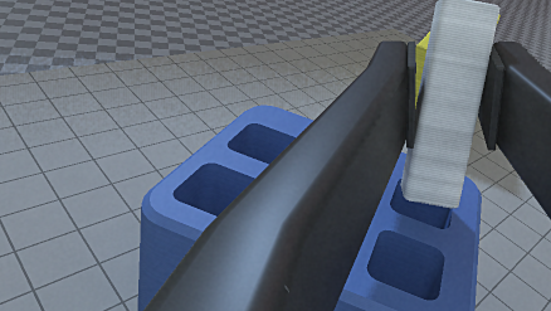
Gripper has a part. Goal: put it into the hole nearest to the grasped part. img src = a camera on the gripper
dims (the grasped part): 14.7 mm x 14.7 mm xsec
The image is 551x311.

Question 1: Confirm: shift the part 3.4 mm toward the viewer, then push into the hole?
No. That move goes the wrong way. Swing the part's back end 9° to the right and 19° toward the viewer, pivoting on its bottom. Roll it 10° clockwise, as seen from its back end. Move the part 3.4 mm away from the viewer. Then slide it straight in.
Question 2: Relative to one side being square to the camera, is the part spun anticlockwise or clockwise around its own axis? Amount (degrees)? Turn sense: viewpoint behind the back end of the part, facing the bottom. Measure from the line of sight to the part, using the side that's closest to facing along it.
anticlockwise, 10°
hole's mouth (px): (422, 202)
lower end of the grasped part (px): (428, 196)
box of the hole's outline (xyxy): [387, 175, 454, 232]
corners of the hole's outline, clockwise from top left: (399, 175), (454, 195), (449, 232), (387, 209)
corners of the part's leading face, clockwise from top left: (401, 184), (448, 193), (457, 209), (405, 200)
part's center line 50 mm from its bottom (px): (464, 13)
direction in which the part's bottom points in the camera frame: [-0.18, 0.98, 0.10]
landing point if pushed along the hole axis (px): (422, 209)
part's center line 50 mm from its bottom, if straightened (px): (494, 24)
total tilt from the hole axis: 21°
